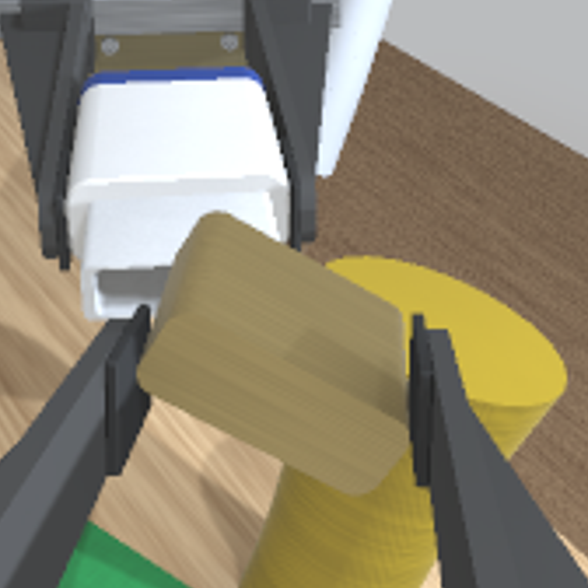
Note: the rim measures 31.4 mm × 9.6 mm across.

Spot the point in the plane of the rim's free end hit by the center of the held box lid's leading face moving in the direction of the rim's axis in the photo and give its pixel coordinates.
(284, 271)
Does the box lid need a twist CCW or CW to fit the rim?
It needs a 31° twist CCW.
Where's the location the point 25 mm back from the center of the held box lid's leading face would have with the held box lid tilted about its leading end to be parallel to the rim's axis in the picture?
(311, 395)
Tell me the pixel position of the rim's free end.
(184, 288)
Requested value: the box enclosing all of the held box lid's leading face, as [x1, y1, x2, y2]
[173, 210, 403, 369]
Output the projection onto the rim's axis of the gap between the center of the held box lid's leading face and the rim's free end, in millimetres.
6 mm
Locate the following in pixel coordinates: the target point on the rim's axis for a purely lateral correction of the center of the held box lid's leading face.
(185, 309)
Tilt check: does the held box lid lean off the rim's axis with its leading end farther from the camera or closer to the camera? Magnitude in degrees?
Farther, 2 degrees
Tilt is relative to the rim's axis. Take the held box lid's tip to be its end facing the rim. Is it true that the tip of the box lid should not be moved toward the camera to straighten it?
No
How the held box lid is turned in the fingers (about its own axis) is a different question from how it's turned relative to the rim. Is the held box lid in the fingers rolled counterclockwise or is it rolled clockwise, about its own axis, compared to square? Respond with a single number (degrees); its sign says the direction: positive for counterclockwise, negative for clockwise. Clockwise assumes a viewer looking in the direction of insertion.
-31
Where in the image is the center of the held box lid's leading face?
(289, 292)
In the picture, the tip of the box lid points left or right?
right
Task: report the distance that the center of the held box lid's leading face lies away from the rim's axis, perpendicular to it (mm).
16 mm
